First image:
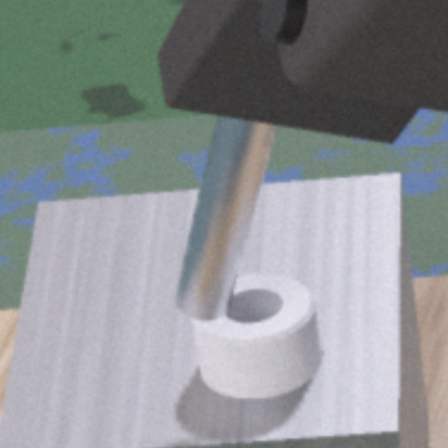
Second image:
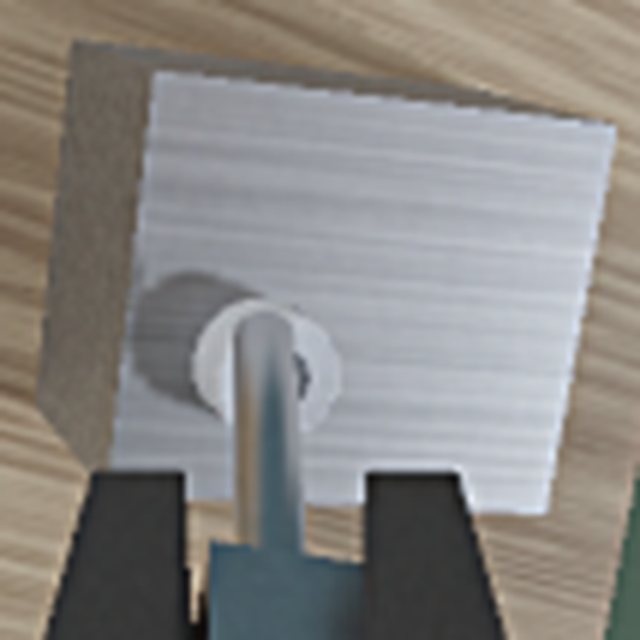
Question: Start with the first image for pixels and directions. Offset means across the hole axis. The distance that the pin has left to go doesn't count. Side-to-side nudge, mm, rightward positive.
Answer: 4.2 mm

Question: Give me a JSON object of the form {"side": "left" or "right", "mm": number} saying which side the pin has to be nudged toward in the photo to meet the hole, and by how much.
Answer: {"side": "right", "mm": 4.2}

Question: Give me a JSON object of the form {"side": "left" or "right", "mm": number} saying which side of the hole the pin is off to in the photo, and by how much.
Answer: {"side": "left", "mm": 4.2}

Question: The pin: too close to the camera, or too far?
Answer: Too close

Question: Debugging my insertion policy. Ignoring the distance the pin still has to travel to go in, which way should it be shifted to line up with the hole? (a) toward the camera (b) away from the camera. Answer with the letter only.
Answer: b

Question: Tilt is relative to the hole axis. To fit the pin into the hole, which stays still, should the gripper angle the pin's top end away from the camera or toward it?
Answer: Angle the top end 17 degrees away from the camera.

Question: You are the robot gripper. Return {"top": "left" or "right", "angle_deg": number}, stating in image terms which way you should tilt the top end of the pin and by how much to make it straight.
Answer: {"top": "left", "angle_deg": 15}

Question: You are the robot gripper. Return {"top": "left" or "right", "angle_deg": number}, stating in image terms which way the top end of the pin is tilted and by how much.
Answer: {"top": "right", "angle_deg": 15}
